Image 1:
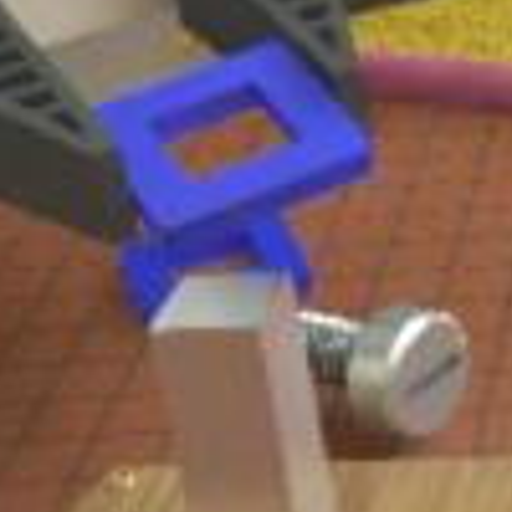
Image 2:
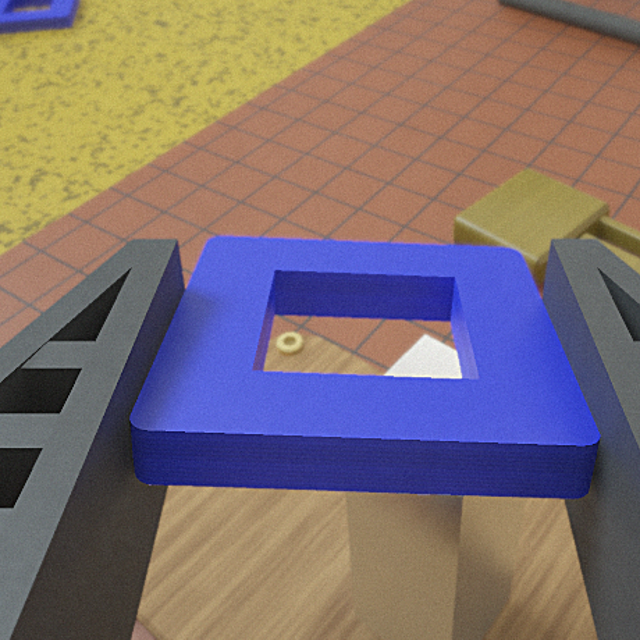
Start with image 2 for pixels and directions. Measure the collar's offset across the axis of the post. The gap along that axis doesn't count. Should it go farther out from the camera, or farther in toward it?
Farther out from the camera, 8.6 mm.
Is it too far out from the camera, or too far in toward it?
Too far in toward the camera, 8.6 mm.
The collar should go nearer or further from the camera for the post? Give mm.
Further, 8.6 mm.
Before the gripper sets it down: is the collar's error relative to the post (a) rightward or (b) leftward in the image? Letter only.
b
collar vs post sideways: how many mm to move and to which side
6.9 mm, right
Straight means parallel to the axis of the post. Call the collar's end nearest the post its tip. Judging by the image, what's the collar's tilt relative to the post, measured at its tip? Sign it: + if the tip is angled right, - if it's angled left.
-4°
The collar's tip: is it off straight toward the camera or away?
Toward, by 15°.
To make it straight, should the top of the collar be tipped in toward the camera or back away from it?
It should be tipped 15 degrees in toward the camera.
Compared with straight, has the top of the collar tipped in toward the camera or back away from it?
It has tipped 15 degrees back away from the camera.
